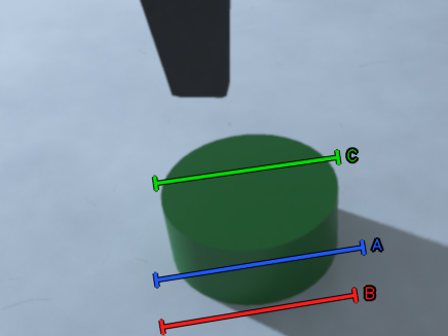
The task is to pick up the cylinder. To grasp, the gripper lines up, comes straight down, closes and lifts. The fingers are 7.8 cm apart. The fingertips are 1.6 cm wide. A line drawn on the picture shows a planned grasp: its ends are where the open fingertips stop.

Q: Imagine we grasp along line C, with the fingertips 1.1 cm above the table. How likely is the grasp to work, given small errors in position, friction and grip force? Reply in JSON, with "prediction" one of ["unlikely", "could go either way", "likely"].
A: {"prediction": "unlikely"}
